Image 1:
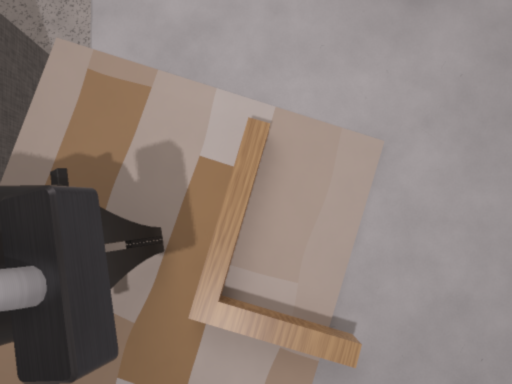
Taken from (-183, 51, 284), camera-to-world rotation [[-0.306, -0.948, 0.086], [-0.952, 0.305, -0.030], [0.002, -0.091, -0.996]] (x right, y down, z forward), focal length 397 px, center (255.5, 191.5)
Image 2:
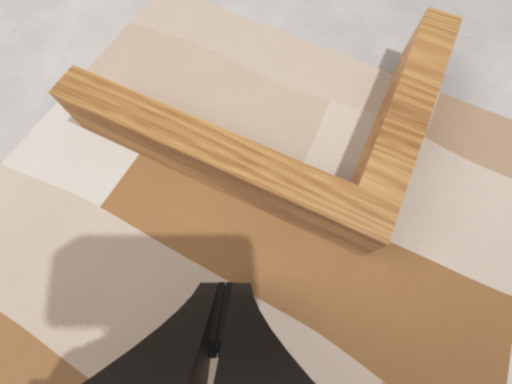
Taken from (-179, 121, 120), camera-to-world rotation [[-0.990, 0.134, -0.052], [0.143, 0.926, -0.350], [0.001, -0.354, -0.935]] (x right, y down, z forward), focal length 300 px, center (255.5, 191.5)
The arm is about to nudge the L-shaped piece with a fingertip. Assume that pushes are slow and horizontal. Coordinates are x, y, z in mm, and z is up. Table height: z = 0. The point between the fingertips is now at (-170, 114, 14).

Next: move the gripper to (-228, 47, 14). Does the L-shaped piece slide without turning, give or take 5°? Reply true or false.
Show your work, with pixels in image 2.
The push goes from (226, 288) to (343, 105).
In image 2, it goes mostly up.
The center of mass is at (295, 138).
The push's line passes right of the center of mass.
Pushing up, right of the center of mass, turns it counterclockwise.
Answer: false
